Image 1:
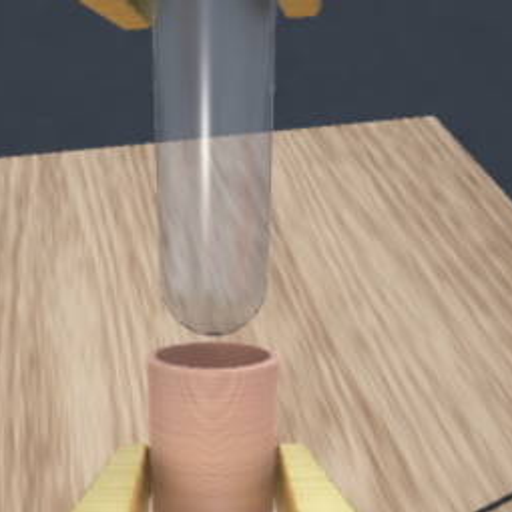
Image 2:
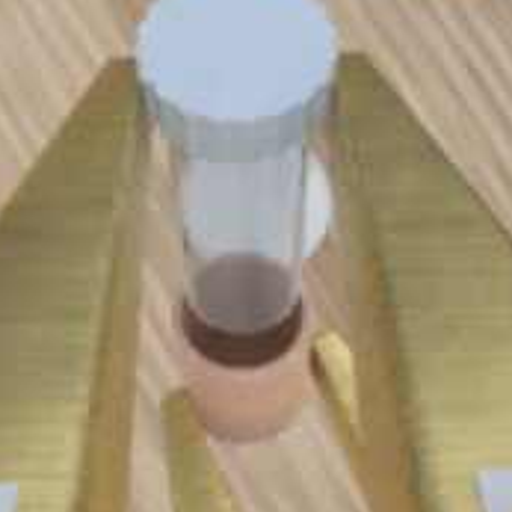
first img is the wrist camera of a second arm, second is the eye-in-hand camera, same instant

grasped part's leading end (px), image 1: x=213, y=334
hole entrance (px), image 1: x=212, y=354
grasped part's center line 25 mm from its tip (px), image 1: x=213, y=233
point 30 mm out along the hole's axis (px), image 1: x=212, y=234
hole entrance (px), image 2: x=242, y=311
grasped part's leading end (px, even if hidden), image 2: x=242, y=301
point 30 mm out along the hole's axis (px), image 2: x=240, y=250
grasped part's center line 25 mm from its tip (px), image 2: x=241, y=250
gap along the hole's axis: 5 mm
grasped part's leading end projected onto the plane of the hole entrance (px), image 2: x=243, y=311
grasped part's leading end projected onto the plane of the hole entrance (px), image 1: x=213, y=354
